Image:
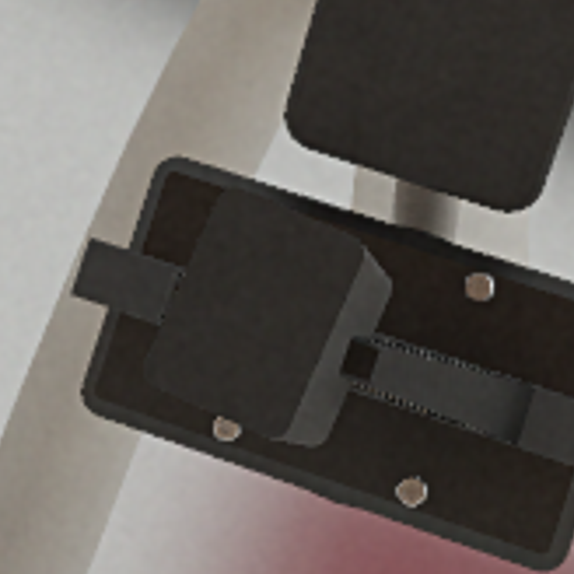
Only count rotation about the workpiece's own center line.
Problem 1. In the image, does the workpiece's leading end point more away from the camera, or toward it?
Toward
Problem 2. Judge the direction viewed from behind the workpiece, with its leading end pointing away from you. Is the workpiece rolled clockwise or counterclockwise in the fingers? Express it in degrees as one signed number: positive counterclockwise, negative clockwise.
5.2
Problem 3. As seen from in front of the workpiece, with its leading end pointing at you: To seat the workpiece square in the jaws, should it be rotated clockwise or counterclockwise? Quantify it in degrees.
Counterclockwise, 5.2°
